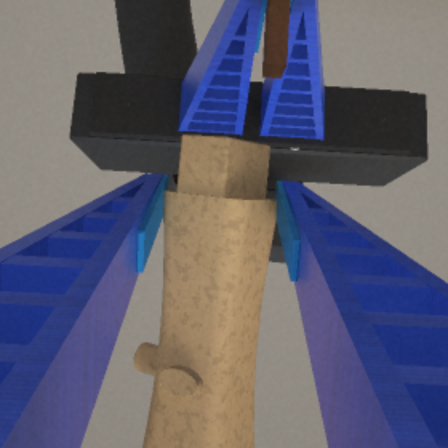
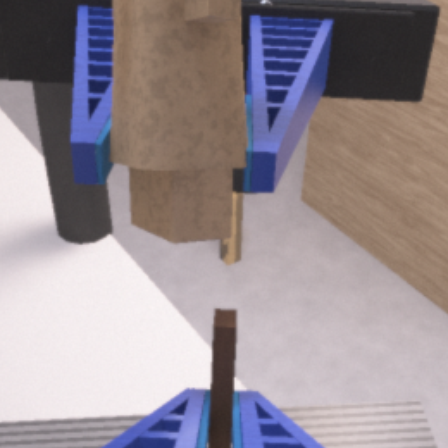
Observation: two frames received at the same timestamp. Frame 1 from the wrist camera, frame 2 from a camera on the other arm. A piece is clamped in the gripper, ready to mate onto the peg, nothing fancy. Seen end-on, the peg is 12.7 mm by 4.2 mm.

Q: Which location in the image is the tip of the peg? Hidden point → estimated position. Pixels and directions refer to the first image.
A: (273, 71)
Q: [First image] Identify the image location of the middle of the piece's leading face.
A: (228, 140)
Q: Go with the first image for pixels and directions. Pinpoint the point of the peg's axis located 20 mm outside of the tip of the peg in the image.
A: (269, 165)
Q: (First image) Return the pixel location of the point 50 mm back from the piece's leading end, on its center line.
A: (205, 385)
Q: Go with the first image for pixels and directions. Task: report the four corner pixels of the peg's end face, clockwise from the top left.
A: (266, 63), (287, 65), (280, 78), (261, 77)
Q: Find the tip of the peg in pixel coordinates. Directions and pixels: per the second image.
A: (225, 317)
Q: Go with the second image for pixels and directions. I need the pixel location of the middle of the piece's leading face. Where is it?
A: (179, 231)
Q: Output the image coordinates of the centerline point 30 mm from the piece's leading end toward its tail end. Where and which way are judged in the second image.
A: (176, 42)
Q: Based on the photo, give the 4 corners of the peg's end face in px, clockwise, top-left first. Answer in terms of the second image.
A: (214, 308), (236, 309), (237, 327), (212, 326)
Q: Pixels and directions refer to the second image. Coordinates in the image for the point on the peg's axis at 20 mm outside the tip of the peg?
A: (230, 206)
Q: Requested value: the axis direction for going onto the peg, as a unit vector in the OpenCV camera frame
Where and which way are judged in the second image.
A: [-0.05, 0.95, 0.30]
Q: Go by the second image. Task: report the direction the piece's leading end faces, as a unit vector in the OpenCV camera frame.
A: [-0.02, 0.93, 0.36]
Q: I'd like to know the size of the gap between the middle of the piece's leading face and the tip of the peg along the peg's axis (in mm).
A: 15.2 mm
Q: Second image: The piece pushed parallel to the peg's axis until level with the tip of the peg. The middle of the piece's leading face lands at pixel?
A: (177, 315)
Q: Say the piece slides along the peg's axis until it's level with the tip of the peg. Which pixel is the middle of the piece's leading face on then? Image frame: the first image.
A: (232, 68)
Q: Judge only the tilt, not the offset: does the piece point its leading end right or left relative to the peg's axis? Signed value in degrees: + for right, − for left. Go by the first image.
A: 2.1
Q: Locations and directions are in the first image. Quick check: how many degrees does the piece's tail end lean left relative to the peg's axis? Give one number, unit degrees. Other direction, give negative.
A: 2.1
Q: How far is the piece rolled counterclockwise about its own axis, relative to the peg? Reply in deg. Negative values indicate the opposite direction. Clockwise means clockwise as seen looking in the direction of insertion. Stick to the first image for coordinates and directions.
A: 29.1
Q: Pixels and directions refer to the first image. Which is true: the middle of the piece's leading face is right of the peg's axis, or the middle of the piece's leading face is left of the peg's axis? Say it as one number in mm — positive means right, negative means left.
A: -8.8
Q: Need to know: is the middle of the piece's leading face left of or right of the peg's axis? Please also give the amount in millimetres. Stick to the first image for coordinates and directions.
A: Left, 8.8 mm
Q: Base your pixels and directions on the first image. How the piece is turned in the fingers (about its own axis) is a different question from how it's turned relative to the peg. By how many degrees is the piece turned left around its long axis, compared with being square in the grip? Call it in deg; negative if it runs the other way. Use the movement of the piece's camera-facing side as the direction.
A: 29.1
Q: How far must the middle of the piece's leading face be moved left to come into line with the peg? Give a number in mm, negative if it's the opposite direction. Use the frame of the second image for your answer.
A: -8.8
